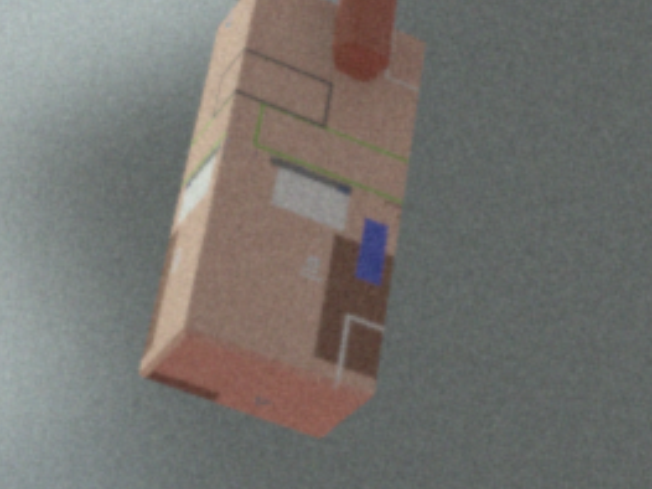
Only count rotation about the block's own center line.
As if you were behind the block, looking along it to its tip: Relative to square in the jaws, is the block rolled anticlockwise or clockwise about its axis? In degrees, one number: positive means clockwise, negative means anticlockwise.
+6
